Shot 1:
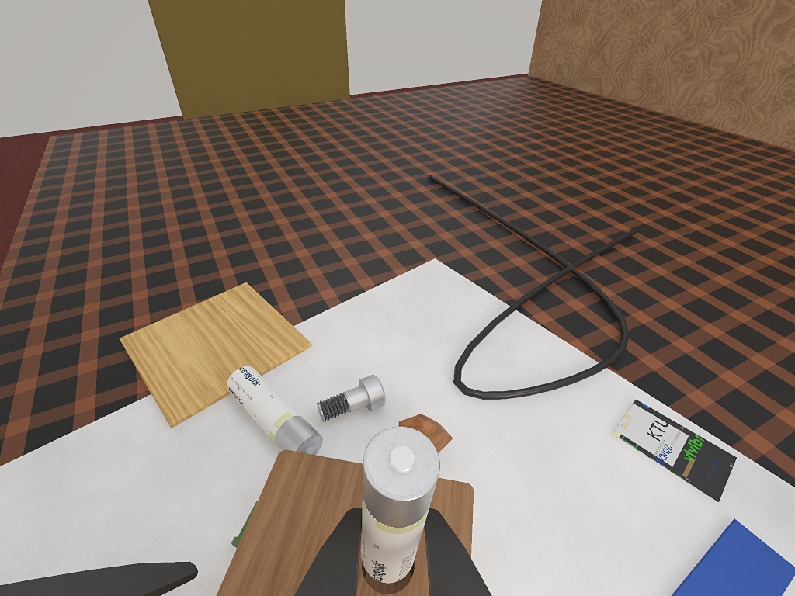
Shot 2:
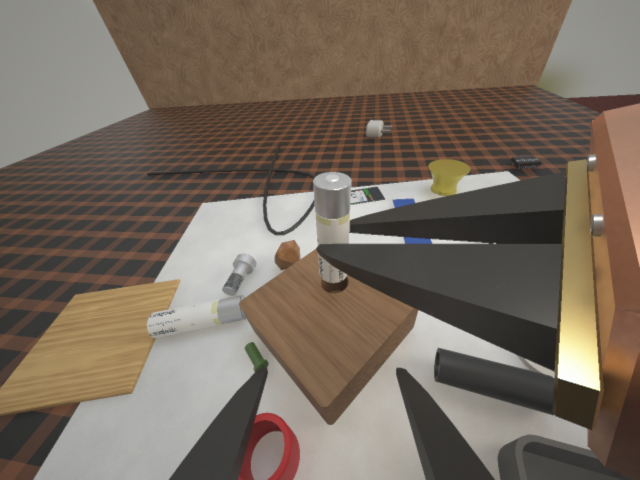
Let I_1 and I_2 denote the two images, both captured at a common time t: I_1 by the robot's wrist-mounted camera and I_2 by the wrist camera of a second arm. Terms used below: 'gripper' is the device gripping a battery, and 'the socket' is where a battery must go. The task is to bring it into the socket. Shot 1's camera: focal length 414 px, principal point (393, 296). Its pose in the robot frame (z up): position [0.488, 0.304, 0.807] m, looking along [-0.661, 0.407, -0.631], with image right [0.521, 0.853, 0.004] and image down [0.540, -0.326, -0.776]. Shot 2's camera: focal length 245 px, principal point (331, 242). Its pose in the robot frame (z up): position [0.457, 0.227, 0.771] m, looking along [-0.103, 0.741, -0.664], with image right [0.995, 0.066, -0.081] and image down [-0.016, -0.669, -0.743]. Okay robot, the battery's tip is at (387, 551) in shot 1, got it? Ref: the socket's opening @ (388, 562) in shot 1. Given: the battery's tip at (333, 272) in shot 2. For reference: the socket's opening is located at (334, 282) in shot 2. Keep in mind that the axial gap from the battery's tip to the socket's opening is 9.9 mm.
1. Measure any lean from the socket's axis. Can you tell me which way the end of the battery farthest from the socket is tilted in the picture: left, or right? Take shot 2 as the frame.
Right
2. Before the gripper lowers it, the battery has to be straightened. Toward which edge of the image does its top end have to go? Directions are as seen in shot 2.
Left
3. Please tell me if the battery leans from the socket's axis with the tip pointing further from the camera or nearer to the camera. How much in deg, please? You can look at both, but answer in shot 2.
nearer, 1°
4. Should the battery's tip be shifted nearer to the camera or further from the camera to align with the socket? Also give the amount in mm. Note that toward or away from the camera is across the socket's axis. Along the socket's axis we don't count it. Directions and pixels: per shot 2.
0 mm
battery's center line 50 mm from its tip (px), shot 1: (397, 487)
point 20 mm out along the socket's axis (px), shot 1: (387, 540)
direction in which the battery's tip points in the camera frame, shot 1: [-0.06, 0.74, 0.66]
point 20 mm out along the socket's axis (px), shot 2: (332, 261)
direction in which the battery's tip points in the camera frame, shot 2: [0.01, 0.76, 0.65]
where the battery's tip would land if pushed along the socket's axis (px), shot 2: (334, 281)
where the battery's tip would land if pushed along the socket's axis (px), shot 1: (388, 562)
